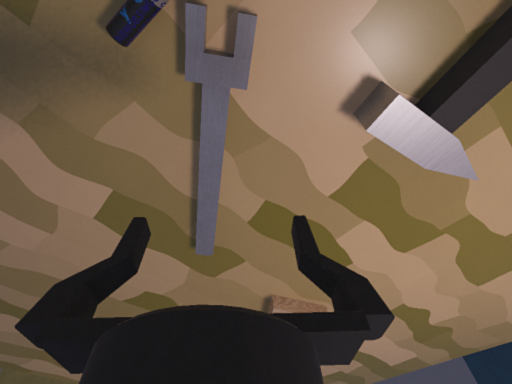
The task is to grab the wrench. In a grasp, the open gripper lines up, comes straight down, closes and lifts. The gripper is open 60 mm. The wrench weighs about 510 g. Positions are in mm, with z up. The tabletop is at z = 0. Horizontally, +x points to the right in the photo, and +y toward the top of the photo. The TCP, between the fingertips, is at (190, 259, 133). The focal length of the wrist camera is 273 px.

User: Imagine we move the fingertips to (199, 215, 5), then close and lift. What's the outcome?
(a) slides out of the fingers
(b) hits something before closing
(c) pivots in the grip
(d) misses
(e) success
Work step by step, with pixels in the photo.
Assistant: Open fingertips: (209, 155) and (277, 155)
Their height above the table: 5 mm
Way in: a finger hits the wrench at (204, 165).
Answer: b

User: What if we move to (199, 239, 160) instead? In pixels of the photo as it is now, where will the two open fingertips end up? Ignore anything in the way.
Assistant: (165, 314) and (320, 310)

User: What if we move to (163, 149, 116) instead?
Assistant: (155, 318) and (239, 315)

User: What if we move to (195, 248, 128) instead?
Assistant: (167, 235) and (298, 234)

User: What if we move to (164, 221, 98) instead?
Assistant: (135, 228) and (235, 227)
